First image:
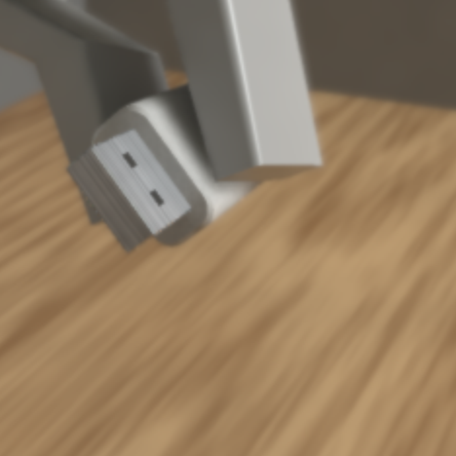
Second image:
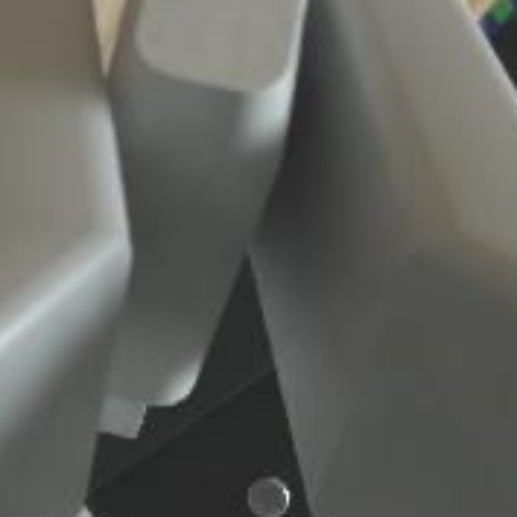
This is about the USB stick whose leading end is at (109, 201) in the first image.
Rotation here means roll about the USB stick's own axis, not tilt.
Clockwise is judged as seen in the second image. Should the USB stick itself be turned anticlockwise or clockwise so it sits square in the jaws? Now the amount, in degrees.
Anticlockwise, 16°
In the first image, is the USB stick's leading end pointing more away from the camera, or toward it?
Toward
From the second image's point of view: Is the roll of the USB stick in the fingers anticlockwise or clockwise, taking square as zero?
Clockwise
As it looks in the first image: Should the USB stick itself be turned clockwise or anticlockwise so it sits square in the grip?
Clockwise
